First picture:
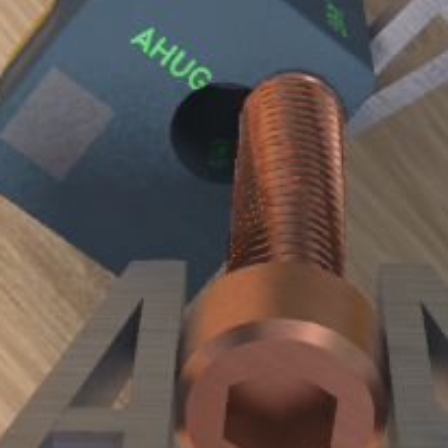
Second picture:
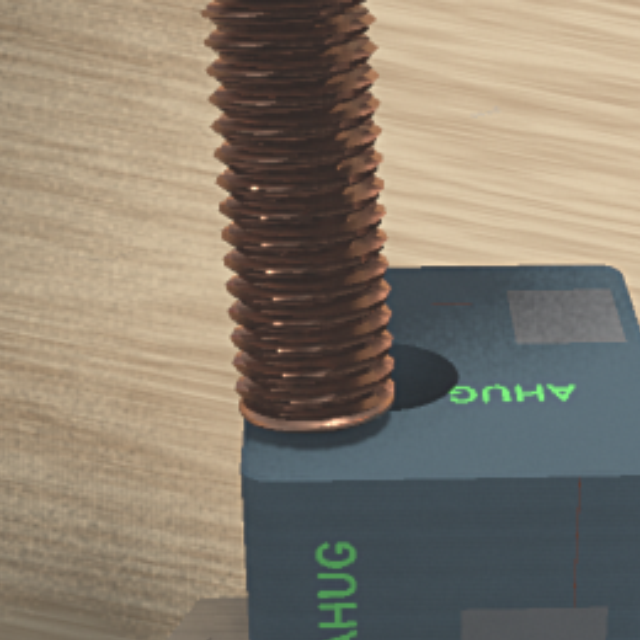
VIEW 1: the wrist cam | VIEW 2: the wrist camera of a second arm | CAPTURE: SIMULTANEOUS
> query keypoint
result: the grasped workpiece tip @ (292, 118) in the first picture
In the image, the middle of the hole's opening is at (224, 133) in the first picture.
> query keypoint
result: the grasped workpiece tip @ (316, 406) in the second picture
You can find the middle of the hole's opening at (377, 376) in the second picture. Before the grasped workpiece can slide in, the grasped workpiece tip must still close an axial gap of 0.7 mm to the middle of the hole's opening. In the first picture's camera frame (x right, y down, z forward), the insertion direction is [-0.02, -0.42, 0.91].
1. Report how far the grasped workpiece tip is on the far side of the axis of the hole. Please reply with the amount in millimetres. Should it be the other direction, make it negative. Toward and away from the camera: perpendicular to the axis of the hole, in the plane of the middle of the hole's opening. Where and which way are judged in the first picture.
-2.4
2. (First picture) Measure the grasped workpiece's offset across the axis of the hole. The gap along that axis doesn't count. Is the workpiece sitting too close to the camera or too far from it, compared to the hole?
Too close
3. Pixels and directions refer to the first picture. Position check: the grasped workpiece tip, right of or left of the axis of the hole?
right
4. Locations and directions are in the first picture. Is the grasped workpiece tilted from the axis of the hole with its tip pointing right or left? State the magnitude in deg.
right, 1.5°
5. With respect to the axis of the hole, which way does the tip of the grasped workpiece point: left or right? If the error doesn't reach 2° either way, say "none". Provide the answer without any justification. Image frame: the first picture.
none
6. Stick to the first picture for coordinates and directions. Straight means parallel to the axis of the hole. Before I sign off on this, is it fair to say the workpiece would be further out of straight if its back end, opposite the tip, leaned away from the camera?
Yes
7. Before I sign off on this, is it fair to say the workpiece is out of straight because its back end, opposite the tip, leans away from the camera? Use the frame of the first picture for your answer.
Yes
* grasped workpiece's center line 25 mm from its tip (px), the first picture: (288, 224)
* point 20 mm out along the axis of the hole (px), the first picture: (220, 200)
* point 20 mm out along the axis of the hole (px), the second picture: (375, 123)
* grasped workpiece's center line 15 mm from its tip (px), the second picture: (302, 208)
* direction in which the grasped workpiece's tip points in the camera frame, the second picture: [0.04, 0.89, 0.45]
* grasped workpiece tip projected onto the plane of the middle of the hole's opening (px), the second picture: (316, 415)
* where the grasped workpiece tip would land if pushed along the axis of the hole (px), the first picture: (292, 116)
